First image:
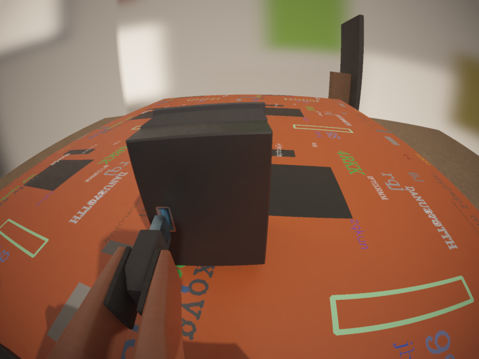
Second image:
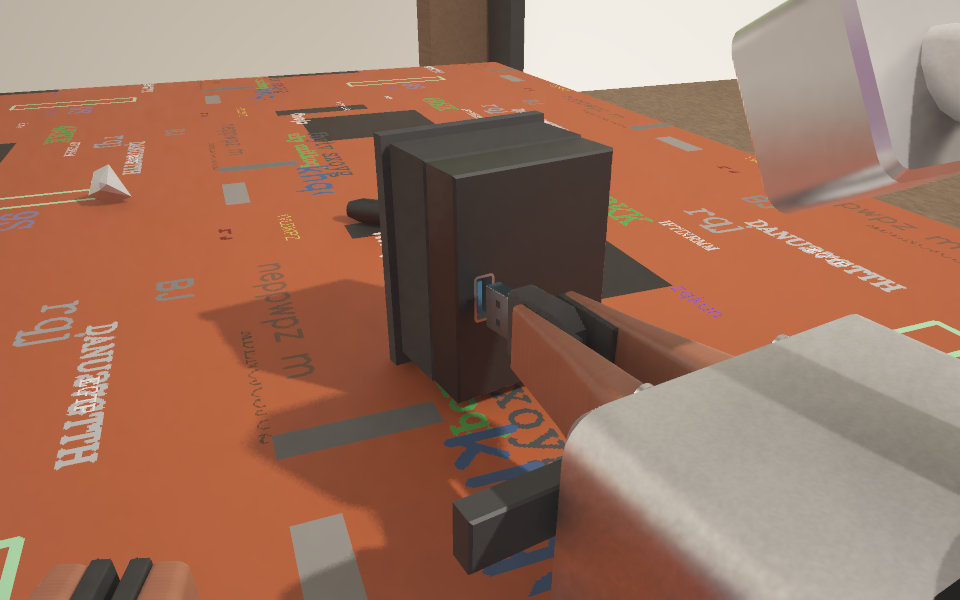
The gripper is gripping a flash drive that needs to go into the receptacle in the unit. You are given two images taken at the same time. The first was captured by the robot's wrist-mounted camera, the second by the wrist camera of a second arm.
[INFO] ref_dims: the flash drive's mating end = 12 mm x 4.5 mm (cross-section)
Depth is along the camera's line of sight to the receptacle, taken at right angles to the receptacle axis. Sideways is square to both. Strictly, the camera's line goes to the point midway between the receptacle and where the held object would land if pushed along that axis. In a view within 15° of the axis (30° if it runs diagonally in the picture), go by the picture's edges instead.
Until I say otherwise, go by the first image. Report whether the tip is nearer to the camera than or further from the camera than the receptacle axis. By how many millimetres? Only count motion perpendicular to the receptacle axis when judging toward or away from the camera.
0 mm
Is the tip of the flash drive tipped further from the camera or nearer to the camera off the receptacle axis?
further
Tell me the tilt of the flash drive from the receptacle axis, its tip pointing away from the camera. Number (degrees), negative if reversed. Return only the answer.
3
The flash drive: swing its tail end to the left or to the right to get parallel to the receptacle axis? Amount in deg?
left, 1°
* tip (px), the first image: (163,226)
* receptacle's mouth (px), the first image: (166,219)
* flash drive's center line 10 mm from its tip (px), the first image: (157,244)
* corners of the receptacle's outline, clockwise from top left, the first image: (157,208), (168,208), (174,230), (164,230)
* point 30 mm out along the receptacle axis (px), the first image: (145,279)
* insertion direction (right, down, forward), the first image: [-0.02, -0.50, 0.86]
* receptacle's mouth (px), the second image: (484,298)
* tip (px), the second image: (492,303)
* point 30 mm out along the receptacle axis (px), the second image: (549,345)
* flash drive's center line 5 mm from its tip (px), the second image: (503,310)
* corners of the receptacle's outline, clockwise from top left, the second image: (476,279), (491,275), (491,316), (476,320)
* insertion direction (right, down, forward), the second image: [-0.51, -0.38, 0.77]
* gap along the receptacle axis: 4 mm
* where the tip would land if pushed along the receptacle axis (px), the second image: (484,297)
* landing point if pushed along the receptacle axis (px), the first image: (165,219)
